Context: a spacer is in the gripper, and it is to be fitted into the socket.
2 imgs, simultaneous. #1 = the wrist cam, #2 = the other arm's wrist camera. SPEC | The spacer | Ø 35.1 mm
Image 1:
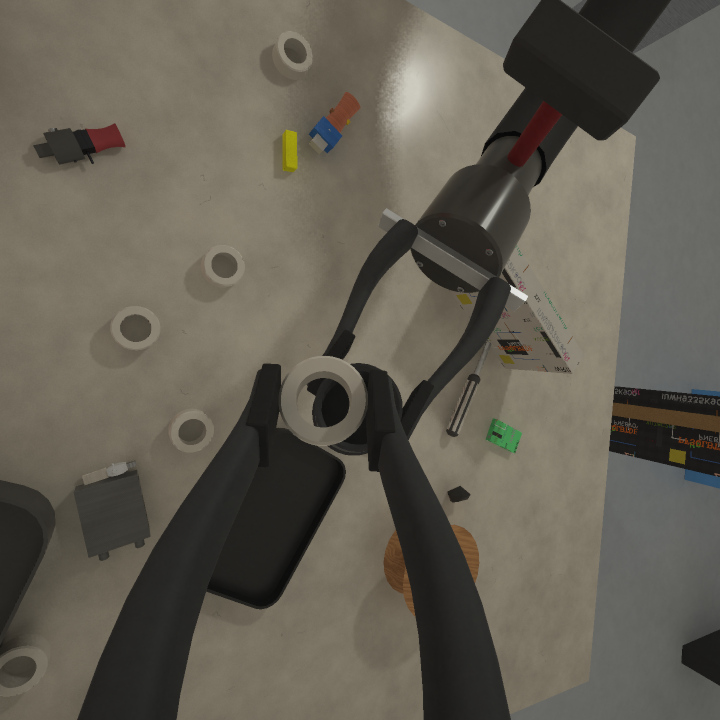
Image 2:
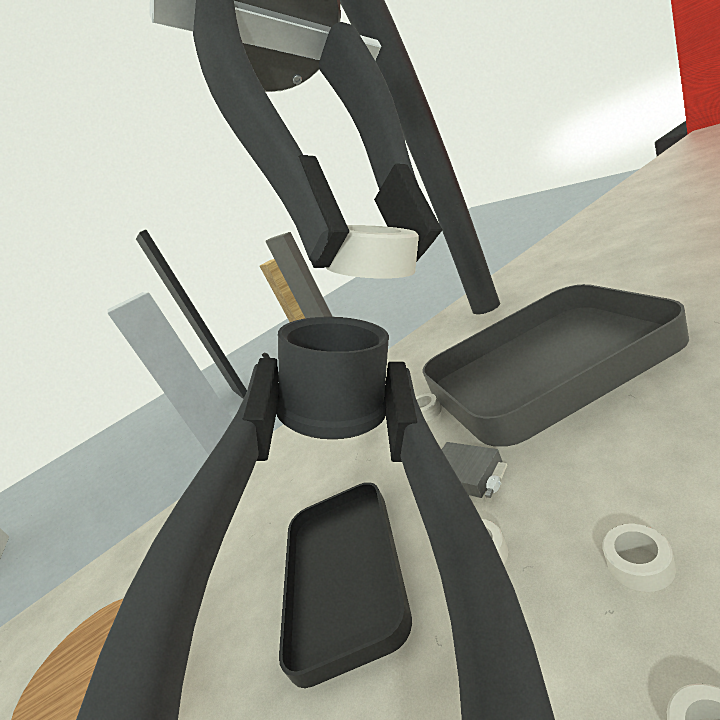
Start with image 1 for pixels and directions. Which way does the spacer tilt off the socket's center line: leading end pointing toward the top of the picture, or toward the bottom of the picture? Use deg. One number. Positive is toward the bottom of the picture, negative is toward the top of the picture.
0

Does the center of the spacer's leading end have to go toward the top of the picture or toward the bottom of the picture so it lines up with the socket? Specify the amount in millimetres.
Up, 1.7 mm

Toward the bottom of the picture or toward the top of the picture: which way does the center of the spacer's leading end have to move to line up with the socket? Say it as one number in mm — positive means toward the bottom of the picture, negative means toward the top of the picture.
-1.7
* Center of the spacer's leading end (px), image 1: (323, 403)
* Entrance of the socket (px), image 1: (358, 406)
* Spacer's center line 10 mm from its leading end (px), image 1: (323, 400)
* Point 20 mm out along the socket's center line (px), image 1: (362, 401)
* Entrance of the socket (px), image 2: (333, 332)
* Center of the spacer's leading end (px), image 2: (370, 268)
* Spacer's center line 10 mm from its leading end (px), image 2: (371, 242)
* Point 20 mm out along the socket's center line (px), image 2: (335, 281)
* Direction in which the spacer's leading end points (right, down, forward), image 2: [-0.05, 0.93, 0.37]
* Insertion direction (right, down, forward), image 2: [-0.05, 0.93, 0.37]
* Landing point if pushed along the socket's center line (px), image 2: (367, 325)
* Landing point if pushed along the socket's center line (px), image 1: (323, 409)
